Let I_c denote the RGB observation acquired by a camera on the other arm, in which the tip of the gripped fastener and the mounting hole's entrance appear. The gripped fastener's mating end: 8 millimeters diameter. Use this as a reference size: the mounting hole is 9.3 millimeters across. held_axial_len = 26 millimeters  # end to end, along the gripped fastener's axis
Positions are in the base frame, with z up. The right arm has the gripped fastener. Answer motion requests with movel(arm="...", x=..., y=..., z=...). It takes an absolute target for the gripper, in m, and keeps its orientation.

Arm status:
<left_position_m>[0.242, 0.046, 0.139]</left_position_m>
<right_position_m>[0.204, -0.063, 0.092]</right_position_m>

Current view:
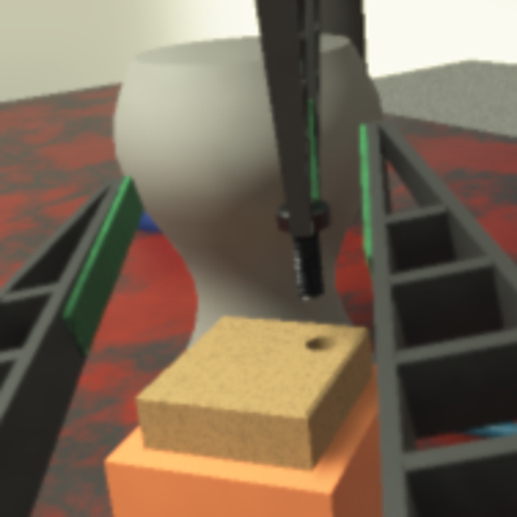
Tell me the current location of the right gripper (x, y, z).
[0.204, -0.063, 0.092]

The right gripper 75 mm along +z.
movel(arm="right", x=0.204, y=-0.063, z=0.167)
